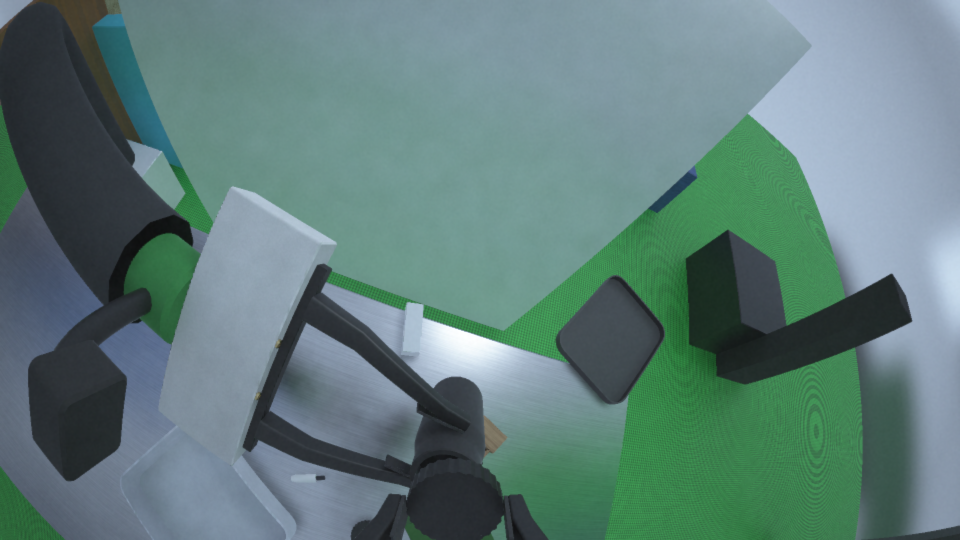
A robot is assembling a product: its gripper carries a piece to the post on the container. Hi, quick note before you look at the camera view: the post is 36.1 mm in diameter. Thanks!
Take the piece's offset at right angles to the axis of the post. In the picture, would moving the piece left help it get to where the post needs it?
Yes

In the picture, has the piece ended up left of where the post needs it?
No

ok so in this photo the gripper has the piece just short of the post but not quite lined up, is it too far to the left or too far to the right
too far to the right

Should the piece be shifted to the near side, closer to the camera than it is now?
No
